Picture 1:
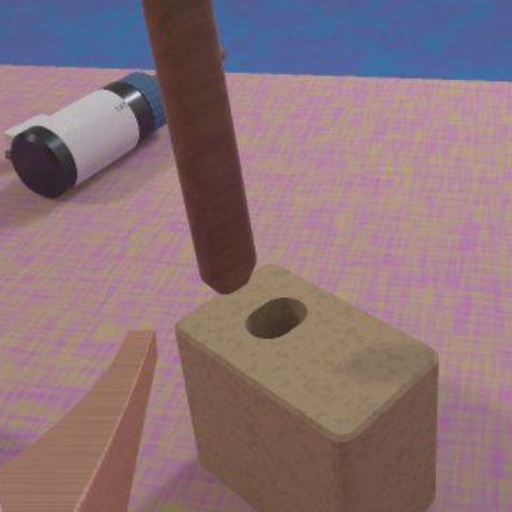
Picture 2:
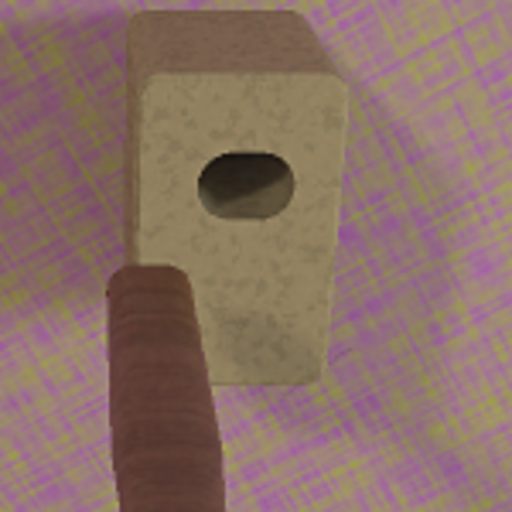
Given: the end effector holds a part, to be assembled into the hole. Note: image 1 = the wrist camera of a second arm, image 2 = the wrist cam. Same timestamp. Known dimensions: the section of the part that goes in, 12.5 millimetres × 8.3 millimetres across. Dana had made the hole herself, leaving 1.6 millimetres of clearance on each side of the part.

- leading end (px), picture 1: (232, 284)
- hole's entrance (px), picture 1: (276, 317)
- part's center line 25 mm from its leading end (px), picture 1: (210, 175)
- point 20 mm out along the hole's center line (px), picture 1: (269, 247)
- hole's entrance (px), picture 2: (246, 186)
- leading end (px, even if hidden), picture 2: (148, 282)
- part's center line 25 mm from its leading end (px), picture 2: (155, 345)
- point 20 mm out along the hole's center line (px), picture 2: (260, 231)
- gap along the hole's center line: 23 mm
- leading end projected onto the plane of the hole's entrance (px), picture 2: (142, 225)
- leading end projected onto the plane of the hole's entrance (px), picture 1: (243, 369)

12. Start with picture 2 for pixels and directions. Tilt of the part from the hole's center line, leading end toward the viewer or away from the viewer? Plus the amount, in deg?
4° away

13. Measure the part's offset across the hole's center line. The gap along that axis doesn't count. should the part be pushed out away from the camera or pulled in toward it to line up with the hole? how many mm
pulled in toward the camera, 3 mm

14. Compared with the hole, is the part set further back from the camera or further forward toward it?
Further back

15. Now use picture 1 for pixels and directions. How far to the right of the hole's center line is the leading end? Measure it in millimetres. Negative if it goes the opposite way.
-9

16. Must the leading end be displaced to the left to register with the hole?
no

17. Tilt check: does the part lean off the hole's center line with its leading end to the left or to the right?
right
